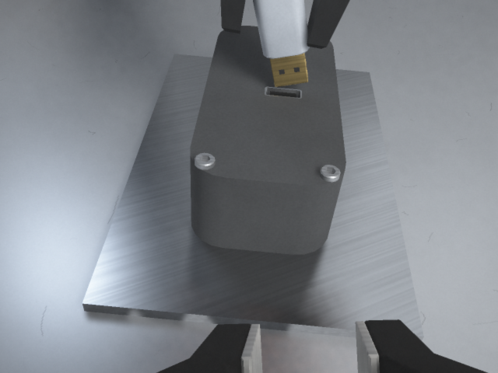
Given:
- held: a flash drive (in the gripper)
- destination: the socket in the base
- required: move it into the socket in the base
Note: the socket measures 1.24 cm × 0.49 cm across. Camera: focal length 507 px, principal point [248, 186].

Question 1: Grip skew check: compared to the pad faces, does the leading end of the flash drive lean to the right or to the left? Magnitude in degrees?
21° right
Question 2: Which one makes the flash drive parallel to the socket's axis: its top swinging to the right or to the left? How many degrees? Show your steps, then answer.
Leading end at [291, 81]
20 mm back along its center line: [283, 29]
If it were straight, that would be at [299, 29]
The difference has a component of 15.8 px to the left
At about 3.0 px/mm, that's 15.8 / 3.0 = 5.3 mm
Its top leans asin(5.3 / 20) = 15° that way, so its leading end points to the right
=> 15° right
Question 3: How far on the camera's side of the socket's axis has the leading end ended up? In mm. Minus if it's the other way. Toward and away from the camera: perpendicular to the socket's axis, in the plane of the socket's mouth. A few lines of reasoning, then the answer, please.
Leading end at [291, 81], socket at [283, 92]
Gap along the axis ≈ 3.5 mm
Pushed straight in, it lands at [290, 90]
Its miss has a component of 3.1 px further from the camera
Scale that way ≈ 1.48 px/mm
Offset = 3.1 / 1.48 = 2.1 mm
=> -2.1
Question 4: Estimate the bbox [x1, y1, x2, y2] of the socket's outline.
[266, 87, 300, 98]
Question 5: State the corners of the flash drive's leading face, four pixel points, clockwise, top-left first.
[275, 81], [308, 76], [308, 82], [274, 87]
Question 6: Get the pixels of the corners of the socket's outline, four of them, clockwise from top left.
[266, 87], [300, 90], [300, 98], [266, 94]
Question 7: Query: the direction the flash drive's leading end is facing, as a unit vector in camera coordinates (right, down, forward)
[0.20, 0.75, 0.63]
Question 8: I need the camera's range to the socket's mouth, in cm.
18.7 cm
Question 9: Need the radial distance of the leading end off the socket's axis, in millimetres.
3.2
